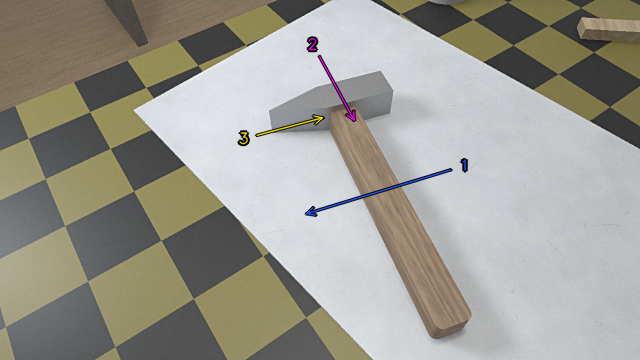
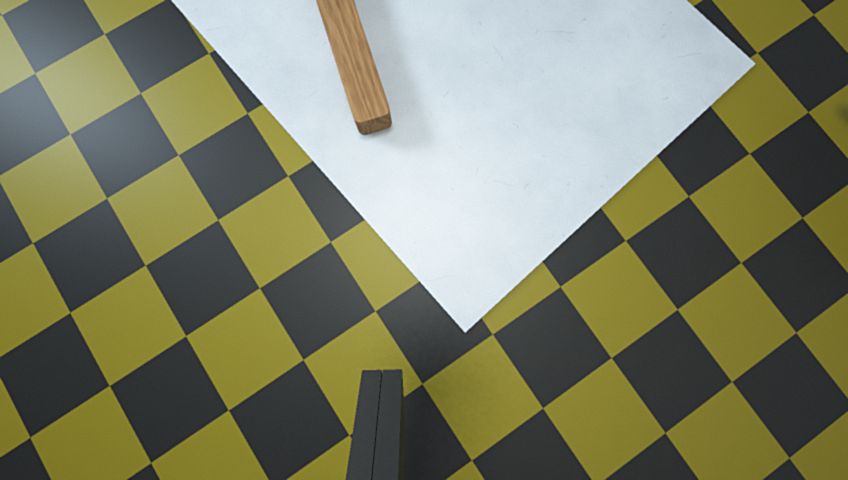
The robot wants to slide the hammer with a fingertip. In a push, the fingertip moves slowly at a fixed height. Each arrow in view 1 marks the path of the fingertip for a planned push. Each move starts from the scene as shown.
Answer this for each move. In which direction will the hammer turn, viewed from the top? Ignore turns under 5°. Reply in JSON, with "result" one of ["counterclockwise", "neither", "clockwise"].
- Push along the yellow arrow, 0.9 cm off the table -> {"result": "clockwise"}
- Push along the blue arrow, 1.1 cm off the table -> {"result": "clockwise"}
